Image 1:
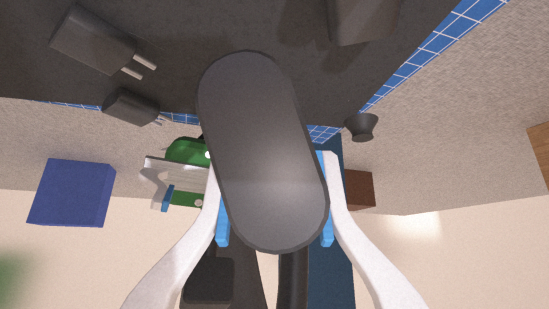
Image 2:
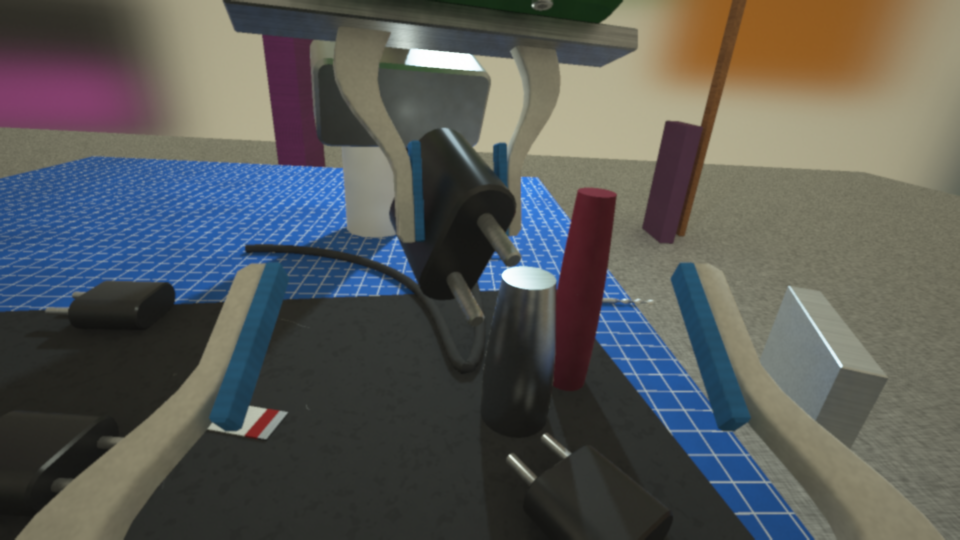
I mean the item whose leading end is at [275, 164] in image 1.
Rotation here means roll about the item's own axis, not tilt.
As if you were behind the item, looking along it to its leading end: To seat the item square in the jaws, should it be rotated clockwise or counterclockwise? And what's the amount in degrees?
Clockwise, 18°
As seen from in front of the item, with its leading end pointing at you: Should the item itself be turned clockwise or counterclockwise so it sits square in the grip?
Counterclockwise
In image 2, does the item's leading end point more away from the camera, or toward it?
Toward
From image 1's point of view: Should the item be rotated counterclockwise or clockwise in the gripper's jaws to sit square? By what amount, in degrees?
Clockwise, 18°
